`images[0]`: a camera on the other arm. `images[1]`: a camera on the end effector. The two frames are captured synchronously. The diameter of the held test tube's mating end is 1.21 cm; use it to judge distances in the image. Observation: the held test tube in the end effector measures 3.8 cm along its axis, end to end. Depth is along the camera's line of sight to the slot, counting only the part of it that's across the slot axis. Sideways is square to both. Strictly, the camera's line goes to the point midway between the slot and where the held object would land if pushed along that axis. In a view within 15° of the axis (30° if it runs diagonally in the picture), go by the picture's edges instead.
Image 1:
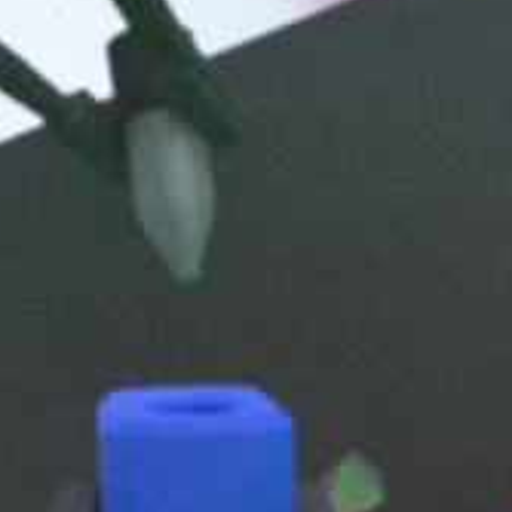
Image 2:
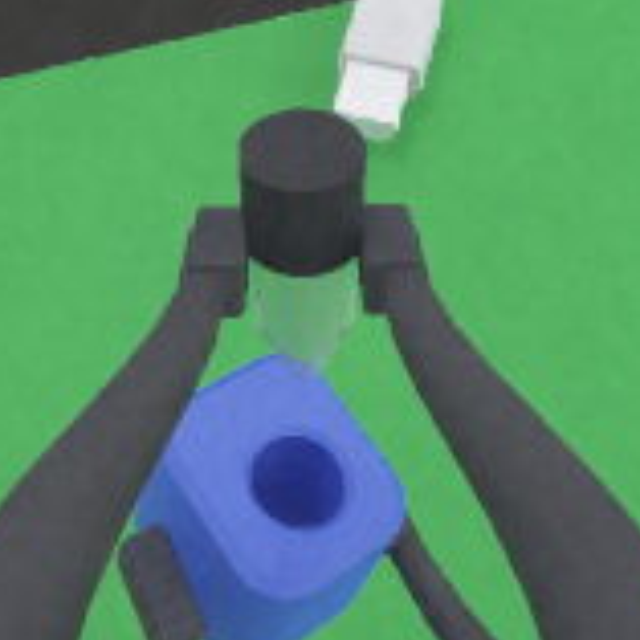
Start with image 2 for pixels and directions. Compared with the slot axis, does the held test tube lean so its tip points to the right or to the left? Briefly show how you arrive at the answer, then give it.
Tip at [305, 371]
30 mm back along its center line: [302, 203]
If it were straight, that would be at [365, 233]
The difference has a component of 70.2 px to the left
At about 8.63 px/mm, that's 70.2 / 8.63 = 8.1 mm
Its tail end leans asin(8.1 / 30) = 16° that way, so its tip points to the right
=> right
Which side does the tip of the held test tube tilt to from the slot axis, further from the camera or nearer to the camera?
nearer
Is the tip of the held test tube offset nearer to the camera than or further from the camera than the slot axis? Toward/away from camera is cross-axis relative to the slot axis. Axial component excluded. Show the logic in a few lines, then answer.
Image 2: tip at [305, 371], slot at [299, 477]
Image 1: tip at [187, 278], slot at [194, 404]
Let g be the gap along the axis, d the offset away from image 2's camera, and s the offset to the right in image 2
s ≈ -5.3 mm
In image 2 it looks 12.0 mm out along the axis: 0.5 g + 0.87 d + 0.03 s = 12.0
In image 1 it looks 19.8 mm out along the axis: 0.98 g + 0.11 d - 0.14 s = 19.8
Solving: g = 19.1 mm, d = 3.0 mm
=> further
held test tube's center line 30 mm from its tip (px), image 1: [157, 94]
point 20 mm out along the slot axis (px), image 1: [192, 273]
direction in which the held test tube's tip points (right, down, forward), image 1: [0.16, 0.98, -0.08]
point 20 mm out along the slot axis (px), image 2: [335, 404]
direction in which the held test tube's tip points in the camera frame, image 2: [0.01, 0.81, 0.59]
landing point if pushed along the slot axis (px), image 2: [274, 442]
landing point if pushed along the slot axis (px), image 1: [189, 398]
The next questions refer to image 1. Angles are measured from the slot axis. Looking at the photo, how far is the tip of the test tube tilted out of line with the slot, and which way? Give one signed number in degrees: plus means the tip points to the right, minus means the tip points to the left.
8°
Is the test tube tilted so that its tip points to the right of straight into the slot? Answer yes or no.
yes
